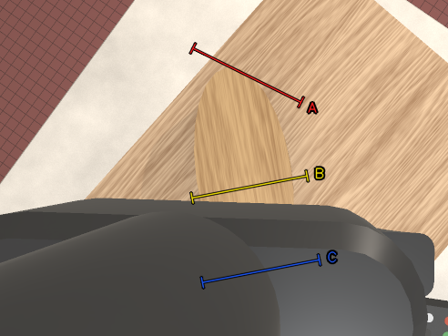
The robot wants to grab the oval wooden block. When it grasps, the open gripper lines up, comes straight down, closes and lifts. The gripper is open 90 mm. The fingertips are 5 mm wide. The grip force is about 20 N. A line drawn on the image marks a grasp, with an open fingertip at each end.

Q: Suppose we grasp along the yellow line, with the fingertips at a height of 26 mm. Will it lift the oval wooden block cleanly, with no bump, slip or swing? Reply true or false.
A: true
